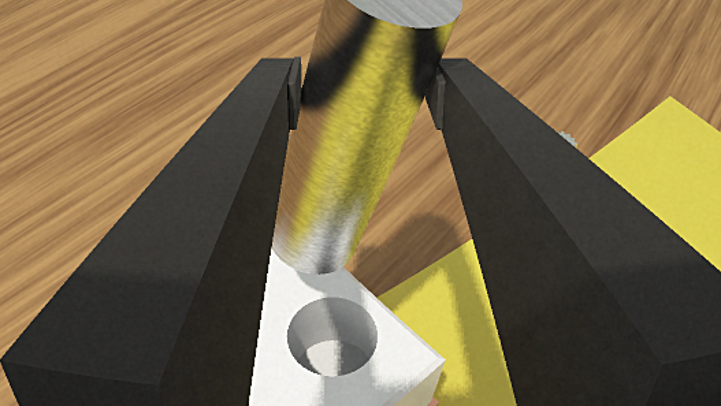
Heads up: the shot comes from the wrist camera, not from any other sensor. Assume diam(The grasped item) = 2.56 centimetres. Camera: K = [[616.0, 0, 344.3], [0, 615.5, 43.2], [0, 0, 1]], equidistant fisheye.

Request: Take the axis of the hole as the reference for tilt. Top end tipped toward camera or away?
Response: toward

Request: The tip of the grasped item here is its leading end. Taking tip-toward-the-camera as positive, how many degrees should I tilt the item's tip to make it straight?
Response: 2 degrees

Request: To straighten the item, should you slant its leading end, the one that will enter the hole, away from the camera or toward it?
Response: toward

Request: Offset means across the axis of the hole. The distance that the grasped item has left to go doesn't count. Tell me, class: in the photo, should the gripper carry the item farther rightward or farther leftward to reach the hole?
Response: It should carry it farther rightward.

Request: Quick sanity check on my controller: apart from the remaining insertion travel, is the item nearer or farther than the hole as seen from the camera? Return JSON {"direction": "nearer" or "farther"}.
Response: {"direction": "farther"}

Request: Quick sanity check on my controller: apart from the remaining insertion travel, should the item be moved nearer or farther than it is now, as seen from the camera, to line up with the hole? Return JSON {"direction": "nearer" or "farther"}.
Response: {"direction": "nearer"}

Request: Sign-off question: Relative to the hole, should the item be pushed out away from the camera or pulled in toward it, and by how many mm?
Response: In toward the camera, 16.9 mm

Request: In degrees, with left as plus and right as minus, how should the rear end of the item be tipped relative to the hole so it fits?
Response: +13°
